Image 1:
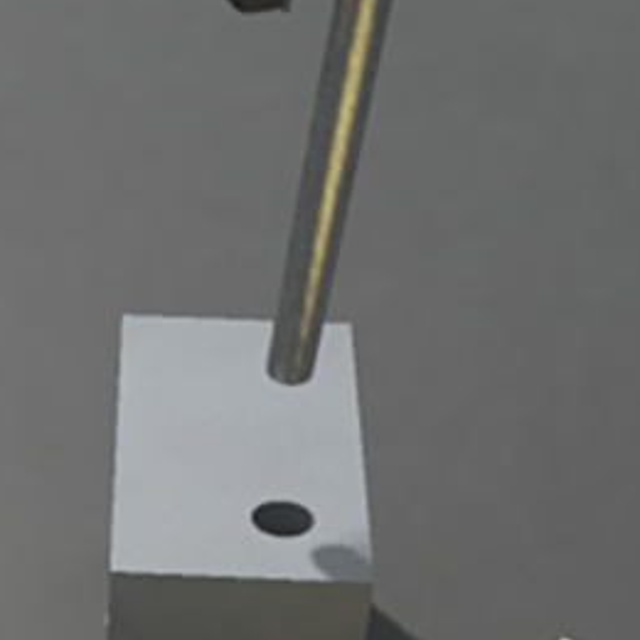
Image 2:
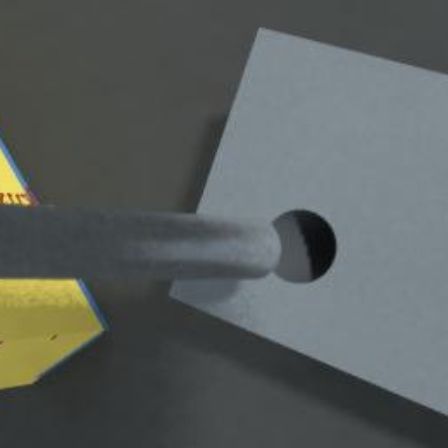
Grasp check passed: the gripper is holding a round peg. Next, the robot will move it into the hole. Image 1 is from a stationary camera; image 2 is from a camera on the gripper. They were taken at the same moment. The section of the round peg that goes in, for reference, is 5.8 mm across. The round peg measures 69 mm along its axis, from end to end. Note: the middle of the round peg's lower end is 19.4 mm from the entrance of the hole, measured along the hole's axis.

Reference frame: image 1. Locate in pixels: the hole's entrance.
(282, 518)
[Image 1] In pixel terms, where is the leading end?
(289, 368)
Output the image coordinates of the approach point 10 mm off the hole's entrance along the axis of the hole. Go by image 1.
(290, 450)
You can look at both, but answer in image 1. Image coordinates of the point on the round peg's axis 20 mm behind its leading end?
(316, 235)
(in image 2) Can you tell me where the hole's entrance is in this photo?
(299, 246)
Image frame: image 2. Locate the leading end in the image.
(252, 248)
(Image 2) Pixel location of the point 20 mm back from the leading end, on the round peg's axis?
(107, 244)
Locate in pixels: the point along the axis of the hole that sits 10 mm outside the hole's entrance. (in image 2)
(261, 246)
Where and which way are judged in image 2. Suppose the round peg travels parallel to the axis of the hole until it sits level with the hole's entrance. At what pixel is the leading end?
(328, 247)
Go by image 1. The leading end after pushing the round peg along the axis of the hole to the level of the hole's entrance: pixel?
(274, 504)
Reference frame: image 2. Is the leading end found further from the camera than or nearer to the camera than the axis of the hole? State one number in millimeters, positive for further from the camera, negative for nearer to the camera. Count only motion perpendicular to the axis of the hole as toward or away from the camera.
-3.1
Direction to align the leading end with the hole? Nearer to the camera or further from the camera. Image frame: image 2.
Further
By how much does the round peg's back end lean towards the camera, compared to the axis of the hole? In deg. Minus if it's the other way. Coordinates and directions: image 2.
-12
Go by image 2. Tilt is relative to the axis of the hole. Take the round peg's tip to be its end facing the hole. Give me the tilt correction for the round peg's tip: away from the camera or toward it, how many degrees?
Away from the camera, 12°
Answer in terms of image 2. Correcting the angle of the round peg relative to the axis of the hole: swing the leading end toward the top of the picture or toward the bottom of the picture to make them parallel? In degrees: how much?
1° up
